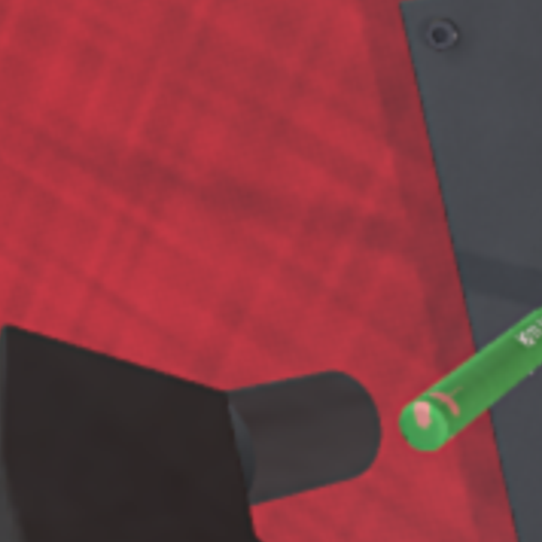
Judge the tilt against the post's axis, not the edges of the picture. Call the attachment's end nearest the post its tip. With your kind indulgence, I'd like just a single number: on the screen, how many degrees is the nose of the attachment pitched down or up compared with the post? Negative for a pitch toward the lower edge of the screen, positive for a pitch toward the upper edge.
-5.9°
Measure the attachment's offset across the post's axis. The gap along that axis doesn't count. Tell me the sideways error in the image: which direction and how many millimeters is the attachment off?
Left, 7.1 mm
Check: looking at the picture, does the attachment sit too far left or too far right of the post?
Too far left
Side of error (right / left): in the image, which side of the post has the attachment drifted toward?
Left
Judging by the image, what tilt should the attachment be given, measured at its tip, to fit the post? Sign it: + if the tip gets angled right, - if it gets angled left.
-13.2°
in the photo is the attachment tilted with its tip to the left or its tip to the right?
right
